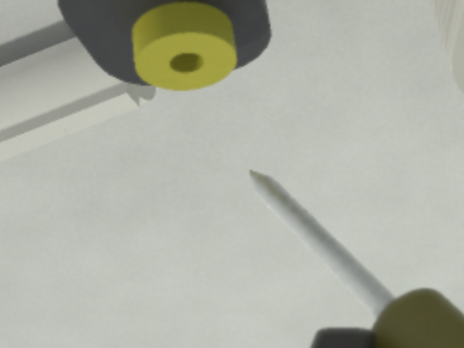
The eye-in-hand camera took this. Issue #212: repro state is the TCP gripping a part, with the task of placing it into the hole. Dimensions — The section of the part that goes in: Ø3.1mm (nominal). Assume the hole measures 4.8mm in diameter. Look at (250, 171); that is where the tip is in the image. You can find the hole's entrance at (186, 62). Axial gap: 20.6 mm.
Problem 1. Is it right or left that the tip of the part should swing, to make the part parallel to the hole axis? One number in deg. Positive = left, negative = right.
-19
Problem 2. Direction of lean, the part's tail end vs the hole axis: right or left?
right
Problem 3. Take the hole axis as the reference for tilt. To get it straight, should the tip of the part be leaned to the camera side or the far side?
Lean it 29° to the camera side.
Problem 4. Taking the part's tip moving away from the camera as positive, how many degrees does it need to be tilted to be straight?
-29°
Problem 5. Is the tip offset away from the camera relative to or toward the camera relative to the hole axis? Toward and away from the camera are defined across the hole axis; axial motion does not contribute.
toward
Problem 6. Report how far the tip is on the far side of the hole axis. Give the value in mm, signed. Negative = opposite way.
-2.1
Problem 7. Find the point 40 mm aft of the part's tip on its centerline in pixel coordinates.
(411, 333)
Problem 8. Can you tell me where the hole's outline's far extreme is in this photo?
(188, 72)
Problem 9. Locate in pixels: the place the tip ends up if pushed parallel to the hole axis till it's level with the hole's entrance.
(231, 49)
